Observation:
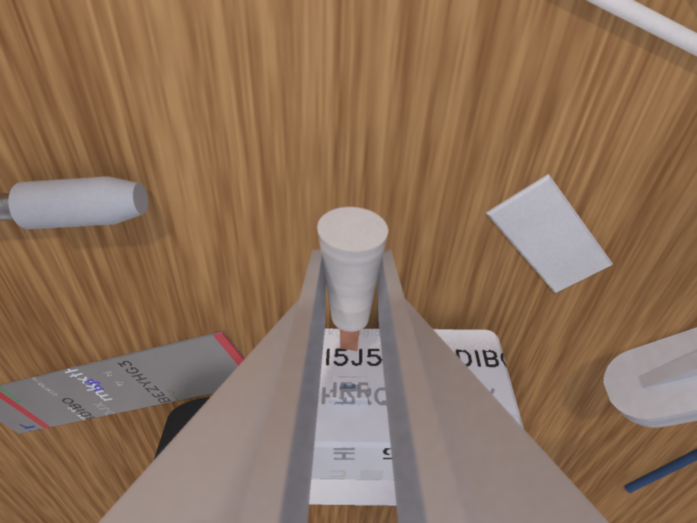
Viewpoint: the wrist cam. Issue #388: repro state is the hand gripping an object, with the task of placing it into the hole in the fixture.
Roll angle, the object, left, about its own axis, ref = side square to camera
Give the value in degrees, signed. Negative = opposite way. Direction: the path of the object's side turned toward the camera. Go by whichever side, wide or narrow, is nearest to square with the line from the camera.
10
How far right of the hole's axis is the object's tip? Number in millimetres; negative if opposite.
0.1
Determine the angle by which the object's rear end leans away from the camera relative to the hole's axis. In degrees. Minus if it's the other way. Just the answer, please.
-9
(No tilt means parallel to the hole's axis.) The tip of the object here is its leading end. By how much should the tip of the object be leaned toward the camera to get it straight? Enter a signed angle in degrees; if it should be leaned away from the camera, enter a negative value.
9°
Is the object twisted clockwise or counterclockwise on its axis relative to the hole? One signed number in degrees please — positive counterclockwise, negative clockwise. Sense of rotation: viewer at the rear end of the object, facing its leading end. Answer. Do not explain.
-10
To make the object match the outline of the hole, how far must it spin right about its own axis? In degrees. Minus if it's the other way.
10
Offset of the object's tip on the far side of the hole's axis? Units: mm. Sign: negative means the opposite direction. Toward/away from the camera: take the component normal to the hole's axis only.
5.8
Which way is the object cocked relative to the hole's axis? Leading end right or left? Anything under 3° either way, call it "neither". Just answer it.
neither
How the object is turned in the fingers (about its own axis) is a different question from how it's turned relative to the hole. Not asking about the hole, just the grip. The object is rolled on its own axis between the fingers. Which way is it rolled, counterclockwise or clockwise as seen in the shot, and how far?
Clockwise, 11°
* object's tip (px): (349, 347)
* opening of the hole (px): (349, 387)
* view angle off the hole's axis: 34°
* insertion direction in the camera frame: [0.01, 0.75, 0.66]
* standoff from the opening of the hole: 8.7 mm
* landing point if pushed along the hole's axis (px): (349, 368)
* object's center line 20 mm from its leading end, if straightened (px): (348, 289)
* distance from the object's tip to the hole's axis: 5.8 mm
